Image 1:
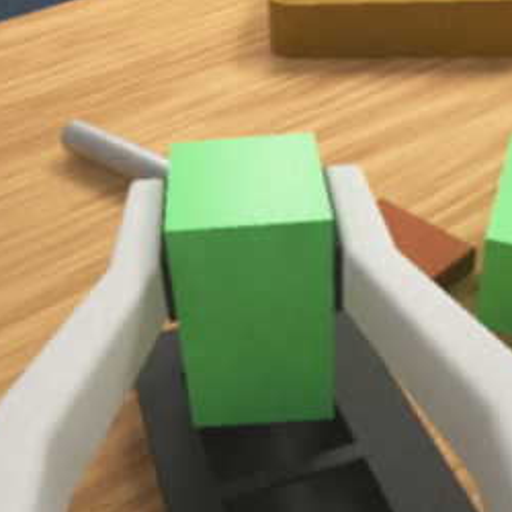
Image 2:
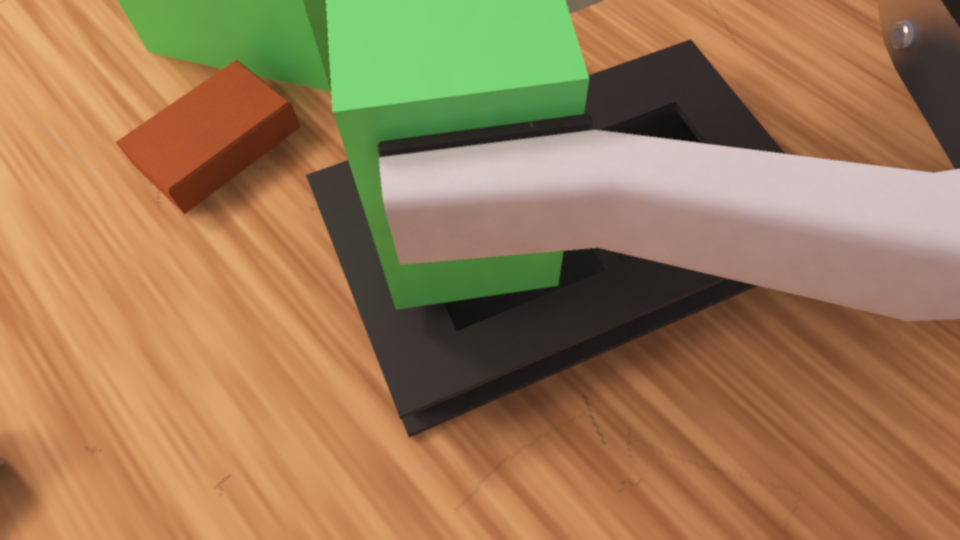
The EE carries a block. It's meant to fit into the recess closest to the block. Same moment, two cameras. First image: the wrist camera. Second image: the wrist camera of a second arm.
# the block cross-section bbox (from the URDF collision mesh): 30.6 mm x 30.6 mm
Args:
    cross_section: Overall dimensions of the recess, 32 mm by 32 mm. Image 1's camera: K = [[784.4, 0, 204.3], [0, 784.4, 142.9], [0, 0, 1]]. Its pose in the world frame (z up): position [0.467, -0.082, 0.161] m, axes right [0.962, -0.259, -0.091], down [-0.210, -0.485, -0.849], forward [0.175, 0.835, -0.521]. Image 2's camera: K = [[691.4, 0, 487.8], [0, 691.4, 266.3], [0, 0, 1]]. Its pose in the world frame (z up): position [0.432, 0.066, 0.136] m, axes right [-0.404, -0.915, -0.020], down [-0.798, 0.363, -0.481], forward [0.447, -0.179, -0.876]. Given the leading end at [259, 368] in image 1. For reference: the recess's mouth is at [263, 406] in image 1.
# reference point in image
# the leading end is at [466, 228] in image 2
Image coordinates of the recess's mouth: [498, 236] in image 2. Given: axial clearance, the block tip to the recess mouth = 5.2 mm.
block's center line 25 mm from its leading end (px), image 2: [459, 148]
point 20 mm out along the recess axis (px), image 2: [497, 178]
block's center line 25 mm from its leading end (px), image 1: [253, 288]
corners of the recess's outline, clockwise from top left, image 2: [398, 204], [535, 153], [605, 270], [456, 331]
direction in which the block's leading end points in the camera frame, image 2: [0.02, 0.48, 0.88]
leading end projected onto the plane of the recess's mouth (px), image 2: [467, 242]
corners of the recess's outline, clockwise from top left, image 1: [180, 373], [303, 340], [357, 442], [216, 484]

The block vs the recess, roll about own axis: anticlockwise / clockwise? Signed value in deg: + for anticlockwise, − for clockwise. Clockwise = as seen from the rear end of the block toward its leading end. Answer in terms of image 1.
-15.0

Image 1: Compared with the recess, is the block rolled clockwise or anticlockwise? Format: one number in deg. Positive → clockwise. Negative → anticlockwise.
+15.0

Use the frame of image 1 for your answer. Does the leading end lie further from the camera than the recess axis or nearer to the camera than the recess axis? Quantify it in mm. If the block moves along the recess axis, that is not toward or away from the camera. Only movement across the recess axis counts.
further, 6.5 mm

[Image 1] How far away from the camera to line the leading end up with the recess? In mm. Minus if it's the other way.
-6.5
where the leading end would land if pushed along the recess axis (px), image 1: [260, 383]
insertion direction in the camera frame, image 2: [0.02, 0.48, 0.88]

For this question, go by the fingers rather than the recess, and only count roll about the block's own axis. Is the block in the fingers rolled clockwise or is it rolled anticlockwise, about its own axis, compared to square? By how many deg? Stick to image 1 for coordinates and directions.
0.0 degrees
